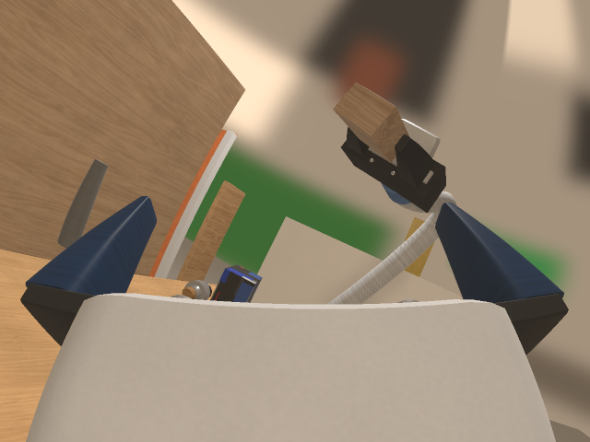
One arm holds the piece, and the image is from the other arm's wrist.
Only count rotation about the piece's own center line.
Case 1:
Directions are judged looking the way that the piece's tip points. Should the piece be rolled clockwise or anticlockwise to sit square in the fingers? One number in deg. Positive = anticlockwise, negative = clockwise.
-7
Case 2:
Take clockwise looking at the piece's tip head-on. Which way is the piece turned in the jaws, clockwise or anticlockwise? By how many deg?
clockwise, 7°
